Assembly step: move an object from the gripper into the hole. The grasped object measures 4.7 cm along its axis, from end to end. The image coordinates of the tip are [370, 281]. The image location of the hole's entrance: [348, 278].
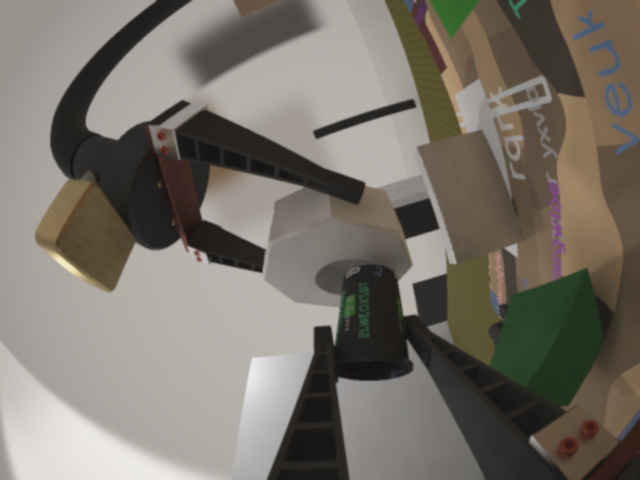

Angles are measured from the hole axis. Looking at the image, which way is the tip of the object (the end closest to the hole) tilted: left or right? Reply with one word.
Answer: right

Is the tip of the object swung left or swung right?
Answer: It's swung right.

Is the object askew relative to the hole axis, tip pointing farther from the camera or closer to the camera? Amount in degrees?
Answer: 4 deg farther

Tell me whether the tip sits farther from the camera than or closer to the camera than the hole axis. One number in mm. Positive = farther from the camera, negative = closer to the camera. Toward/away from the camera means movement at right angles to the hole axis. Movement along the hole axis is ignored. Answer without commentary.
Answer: -2

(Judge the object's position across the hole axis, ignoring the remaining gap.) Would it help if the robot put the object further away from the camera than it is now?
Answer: Yes
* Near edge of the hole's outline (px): [344, 259]
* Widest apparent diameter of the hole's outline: 66 px
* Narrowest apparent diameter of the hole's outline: 35 px
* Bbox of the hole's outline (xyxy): [315, 258, 381, 294]
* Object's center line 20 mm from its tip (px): [370, 316]
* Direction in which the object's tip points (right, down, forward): [0.10, -0.72, 0.69]
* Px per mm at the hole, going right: 1.9
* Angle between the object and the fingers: 38 deg
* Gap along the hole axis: 4 mm
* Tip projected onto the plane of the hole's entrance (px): [369, 274]
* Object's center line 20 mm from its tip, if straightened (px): [375, 317]
